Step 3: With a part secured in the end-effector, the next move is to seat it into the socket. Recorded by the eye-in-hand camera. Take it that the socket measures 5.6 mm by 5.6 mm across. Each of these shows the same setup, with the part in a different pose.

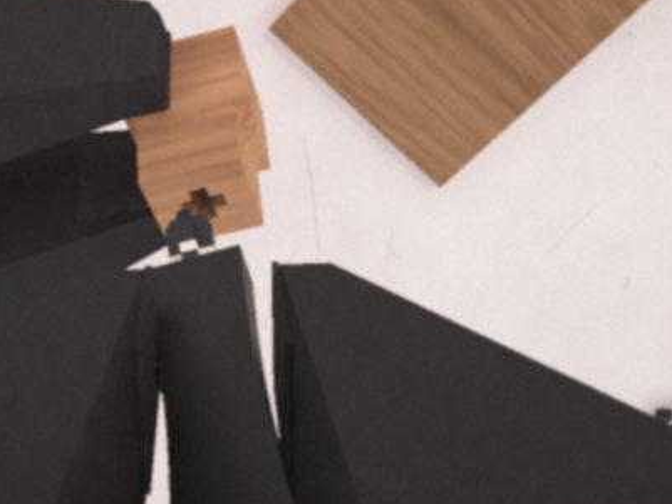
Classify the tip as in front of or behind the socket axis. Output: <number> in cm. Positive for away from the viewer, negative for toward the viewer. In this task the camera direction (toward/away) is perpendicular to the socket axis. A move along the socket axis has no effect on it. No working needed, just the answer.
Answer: -0.6

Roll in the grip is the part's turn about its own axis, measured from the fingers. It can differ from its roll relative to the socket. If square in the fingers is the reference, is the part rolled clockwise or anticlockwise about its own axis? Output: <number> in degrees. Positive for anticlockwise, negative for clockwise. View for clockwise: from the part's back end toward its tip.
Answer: 12
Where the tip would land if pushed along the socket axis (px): [184, 172]

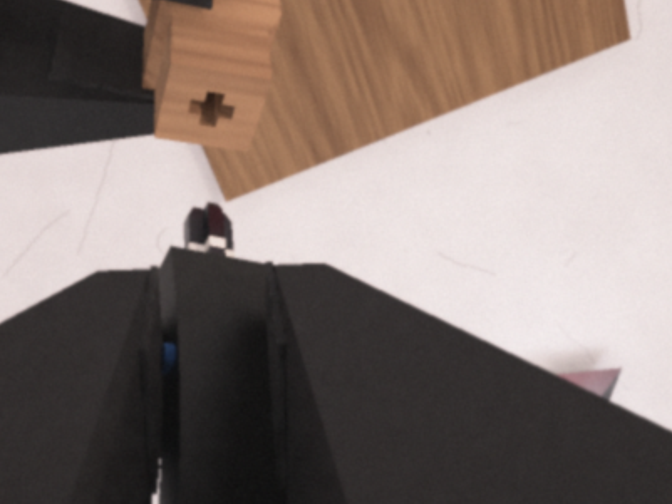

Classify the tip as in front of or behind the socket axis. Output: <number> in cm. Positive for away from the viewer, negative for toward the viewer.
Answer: -0.1

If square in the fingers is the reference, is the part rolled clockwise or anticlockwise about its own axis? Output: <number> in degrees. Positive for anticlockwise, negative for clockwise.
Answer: -21
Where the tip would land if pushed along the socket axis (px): [204, 103]

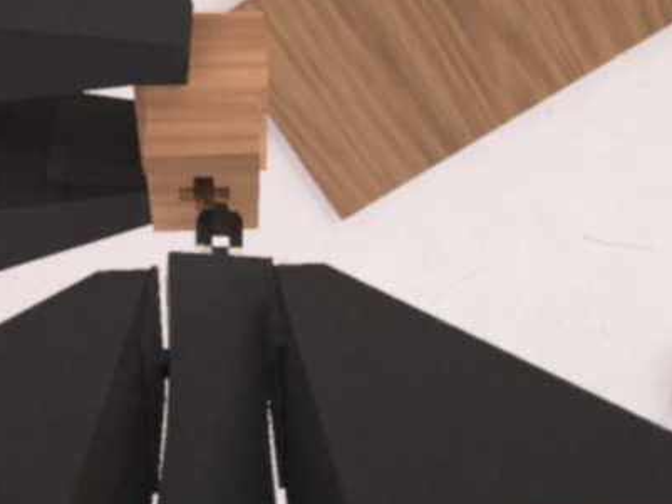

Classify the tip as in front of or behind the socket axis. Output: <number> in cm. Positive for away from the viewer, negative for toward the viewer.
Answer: 0.1

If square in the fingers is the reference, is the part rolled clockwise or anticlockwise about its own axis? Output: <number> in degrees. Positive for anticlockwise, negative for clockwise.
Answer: -6
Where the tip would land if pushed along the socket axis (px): [219, 202]

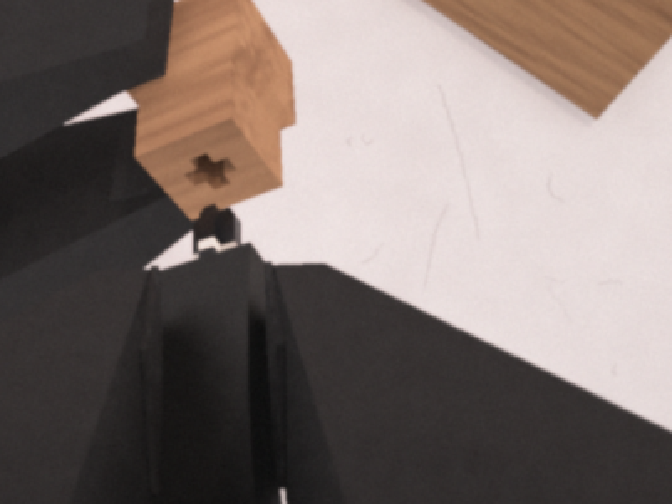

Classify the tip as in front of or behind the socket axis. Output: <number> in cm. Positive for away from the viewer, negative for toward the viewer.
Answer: 0.2

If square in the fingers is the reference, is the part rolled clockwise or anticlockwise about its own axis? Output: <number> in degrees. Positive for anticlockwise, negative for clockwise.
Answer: 25
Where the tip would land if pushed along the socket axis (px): [217, 183]

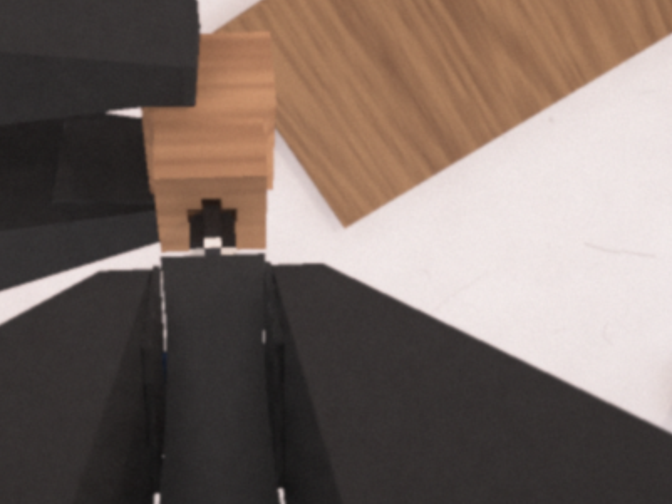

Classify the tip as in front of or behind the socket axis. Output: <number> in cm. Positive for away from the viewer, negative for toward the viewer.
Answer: 0.0

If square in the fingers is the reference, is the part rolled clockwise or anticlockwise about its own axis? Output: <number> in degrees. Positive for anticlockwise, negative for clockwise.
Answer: 0
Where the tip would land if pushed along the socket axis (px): [212, 215]

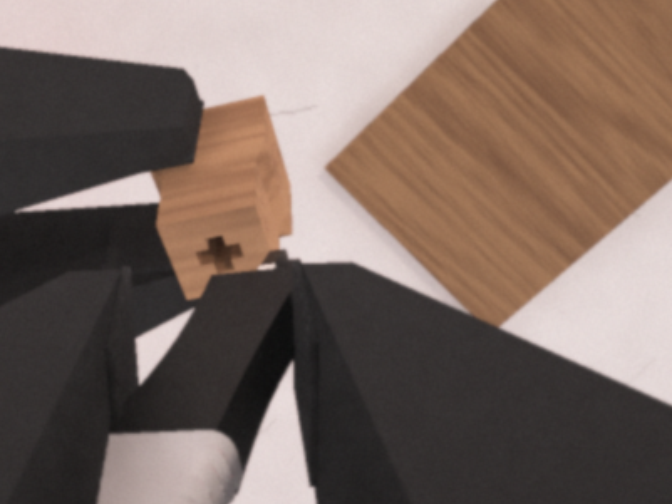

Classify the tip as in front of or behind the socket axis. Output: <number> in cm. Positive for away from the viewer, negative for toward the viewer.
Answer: -0.4

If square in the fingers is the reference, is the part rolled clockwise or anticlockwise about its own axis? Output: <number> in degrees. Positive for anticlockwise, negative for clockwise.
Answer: 13
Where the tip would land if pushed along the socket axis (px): [284, 231]

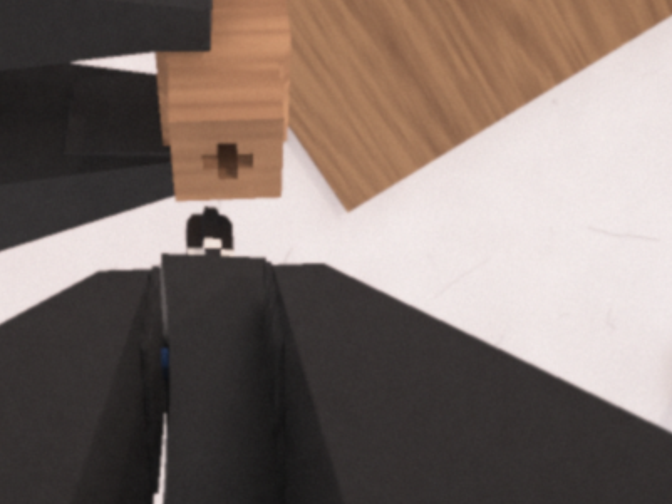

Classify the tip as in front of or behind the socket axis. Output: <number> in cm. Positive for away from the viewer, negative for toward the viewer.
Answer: 0.5

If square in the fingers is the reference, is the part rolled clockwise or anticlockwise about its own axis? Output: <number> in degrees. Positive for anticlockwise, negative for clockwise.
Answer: -8
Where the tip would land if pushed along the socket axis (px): [207, 192]

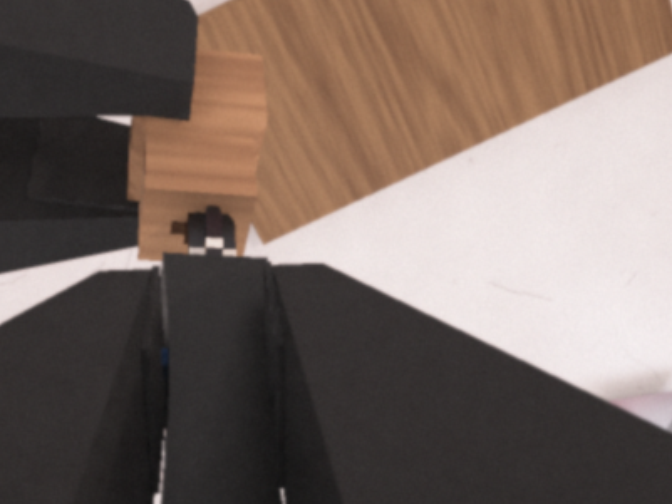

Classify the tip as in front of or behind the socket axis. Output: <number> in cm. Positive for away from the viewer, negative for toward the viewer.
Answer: -0.2

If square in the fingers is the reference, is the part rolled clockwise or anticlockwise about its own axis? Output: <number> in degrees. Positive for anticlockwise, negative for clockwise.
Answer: -7
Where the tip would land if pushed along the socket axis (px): [210, 215]
